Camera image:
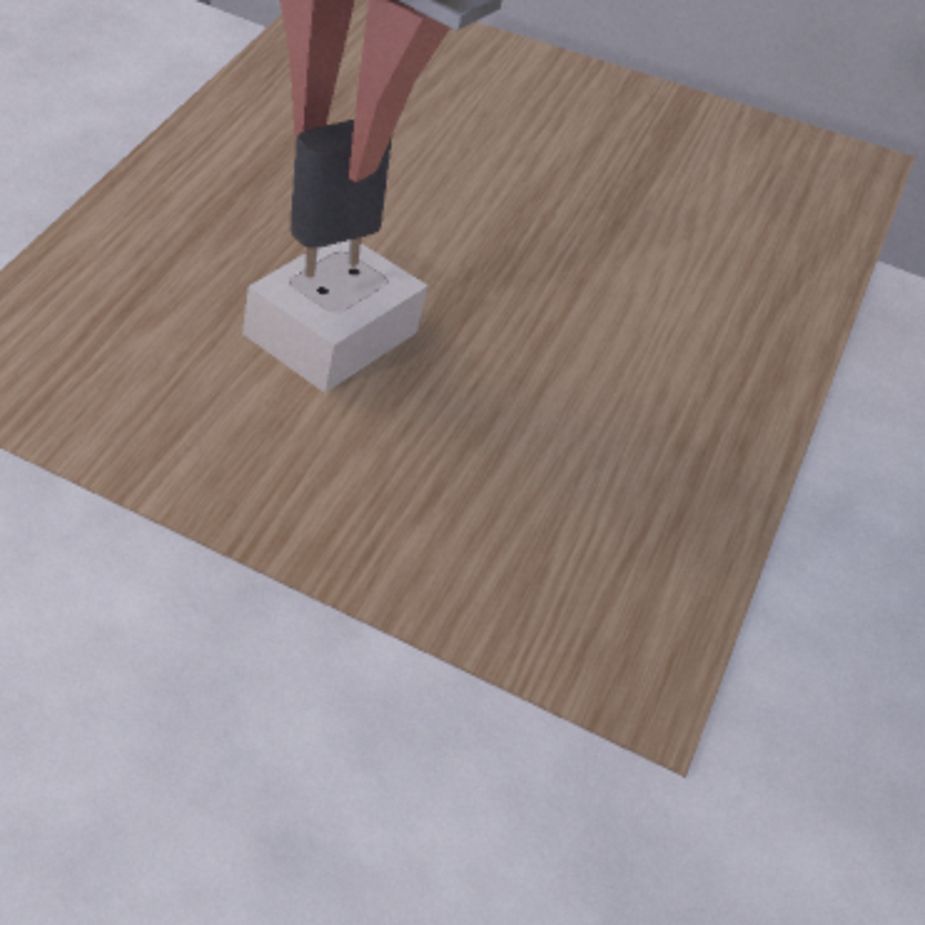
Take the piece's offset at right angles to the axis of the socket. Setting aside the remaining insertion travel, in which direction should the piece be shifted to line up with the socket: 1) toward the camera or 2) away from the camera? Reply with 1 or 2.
2
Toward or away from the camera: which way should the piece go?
Away from the camera
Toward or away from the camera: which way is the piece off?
Toward the camera
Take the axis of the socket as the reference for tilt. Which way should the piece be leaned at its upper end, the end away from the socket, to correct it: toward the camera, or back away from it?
Toward the camera
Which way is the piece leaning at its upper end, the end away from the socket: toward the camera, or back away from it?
Back away from it
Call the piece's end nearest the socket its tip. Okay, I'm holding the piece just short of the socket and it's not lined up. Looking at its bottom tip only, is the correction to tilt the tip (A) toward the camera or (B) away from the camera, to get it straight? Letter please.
B
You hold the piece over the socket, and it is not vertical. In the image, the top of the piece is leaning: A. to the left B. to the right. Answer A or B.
A
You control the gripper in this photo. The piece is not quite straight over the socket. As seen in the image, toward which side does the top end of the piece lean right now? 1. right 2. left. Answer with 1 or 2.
2
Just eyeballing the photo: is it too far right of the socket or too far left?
It's too far left.
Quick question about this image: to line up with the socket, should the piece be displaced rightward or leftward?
It should be displaced rightward.
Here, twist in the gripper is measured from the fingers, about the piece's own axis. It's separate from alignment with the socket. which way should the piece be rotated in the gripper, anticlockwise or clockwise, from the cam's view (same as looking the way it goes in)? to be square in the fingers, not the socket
anticlockwise
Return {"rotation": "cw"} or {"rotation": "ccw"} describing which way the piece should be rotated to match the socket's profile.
{"rotation": "ccw"}
